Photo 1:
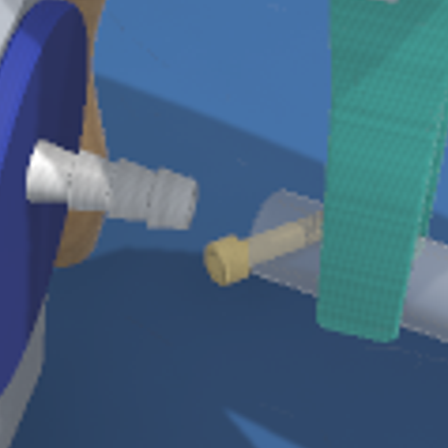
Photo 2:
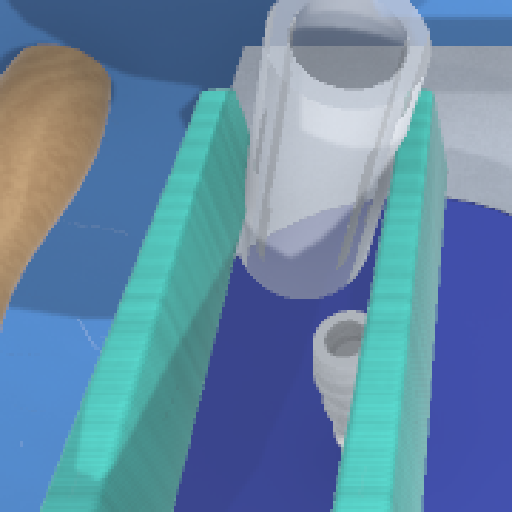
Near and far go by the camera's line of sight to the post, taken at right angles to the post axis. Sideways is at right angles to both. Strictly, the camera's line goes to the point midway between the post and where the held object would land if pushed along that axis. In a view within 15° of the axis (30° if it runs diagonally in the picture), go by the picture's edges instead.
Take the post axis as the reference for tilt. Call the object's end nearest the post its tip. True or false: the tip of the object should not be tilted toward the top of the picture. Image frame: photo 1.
True

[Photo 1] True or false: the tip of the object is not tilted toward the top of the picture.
False

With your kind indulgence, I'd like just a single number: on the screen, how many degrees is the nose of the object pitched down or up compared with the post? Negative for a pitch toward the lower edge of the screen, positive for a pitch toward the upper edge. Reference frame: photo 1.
+6°

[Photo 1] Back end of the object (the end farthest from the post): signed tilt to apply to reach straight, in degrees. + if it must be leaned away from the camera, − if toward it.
19°

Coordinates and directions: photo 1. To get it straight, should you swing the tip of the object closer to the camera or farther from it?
closer

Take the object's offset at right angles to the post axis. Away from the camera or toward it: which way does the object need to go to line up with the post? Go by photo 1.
toward

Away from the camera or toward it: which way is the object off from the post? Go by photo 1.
away

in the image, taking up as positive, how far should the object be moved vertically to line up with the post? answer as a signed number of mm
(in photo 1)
+1.6 mm

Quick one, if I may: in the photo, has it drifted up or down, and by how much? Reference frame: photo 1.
Down, 1.6 mm

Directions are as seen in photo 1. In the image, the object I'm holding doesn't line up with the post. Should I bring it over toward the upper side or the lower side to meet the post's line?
upper
